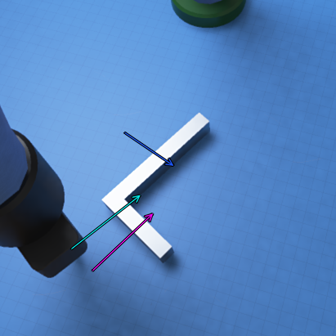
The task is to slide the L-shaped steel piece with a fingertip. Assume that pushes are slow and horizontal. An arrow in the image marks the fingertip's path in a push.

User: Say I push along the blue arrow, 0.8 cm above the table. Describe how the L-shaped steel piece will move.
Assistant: It slides, and turns clockwise by about 20° (seen from above).
